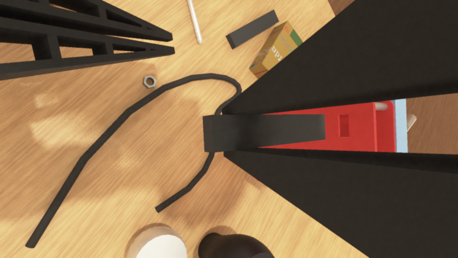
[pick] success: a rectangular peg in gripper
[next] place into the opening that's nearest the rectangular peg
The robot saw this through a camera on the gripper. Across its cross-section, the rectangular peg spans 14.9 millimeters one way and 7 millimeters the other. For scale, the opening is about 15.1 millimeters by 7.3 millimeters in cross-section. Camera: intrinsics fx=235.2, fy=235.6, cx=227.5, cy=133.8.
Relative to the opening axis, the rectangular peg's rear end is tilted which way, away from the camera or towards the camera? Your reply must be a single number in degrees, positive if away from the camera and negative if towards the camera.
-2
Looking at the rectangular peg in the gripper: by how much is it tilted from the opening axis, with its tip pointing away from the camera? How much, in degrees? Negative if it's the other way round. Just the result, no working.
2
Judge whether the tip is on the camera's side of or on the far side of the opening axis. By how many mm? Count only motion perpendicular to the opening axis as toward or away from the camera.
camera's side, 1.2 mm
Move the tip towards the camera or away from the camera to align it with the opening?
away
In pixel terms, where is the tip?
(319, 127)
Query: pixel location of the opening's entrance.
(343, 125)
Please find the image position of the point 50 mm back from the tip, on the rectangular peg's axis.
(258, 130)
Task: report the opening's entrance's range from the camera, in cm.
17.4 cm
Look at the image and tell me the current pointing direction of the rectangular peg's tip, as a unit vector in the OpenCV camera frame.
[0.81, -0.05, 0.58]
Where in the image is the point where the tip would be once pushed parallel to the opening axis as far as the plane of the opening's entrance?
(345, 126)
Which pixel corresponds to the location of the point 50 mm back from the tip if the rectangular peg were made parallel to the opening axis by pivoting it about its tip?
(255, 128)
